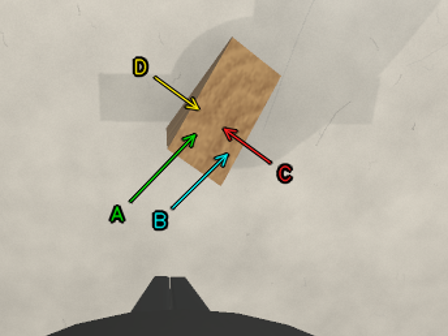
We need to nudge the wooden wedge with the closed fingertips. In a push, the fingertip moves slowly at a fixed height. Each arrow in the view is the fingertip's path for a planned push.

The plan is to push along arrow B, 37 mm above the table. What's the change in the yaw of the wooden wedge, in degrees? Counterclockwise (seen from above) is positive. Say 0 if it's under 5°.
24
